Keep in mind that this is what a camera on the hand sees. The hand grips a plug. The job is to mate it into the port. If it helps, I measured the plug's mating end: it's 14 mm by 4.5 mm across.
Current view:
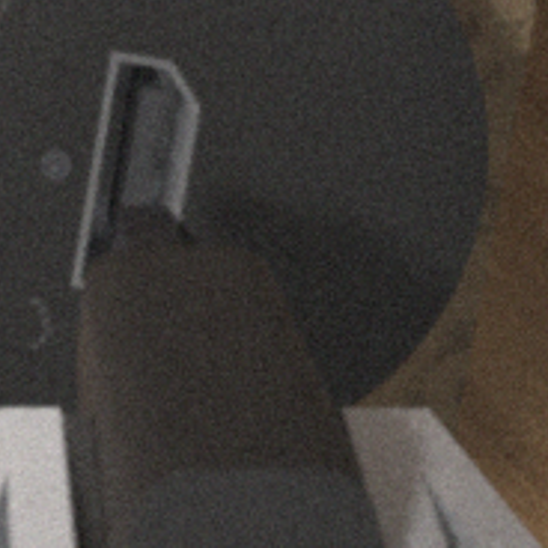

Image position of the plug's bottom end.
(156, 328)
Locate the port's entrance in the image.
(138, 177)
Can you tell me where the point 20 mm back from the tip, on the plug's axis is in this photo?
(204, 496)
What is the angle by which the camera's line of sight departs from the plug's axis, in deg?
22°
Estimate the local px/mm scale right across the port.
15.5
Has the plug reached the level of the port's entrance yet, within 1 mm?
No
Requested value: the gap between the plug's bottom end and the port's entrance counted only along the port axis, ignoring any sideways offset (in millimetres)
20.6 mm
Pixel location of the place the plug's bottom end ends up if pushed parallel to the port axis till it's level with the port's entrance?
(133, 207)
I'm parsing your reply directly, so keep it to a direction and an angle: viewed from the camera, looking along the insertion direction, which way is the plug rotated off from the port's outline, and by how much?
counterclockwise 9°
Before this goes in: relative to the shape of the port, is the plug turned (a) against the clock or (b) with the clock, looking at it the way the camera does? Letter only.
a
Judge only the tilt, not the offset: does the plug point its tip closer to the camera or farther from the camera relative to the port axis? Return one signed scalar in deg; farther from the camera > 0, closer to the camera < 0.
-1
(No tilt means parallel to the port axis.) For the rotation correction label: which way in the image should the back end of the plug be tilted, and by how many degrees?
Left, 2°
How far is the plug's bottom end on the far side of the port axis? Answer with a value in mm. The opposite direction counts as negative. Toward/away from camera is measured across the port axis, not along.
1.9
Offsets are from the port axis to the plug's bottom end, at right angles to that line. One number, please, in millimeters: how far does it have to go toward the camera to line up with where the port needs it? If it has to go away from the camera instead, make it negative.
+1.9 mm
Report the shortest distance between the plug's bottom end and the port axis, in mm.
2.0 mm
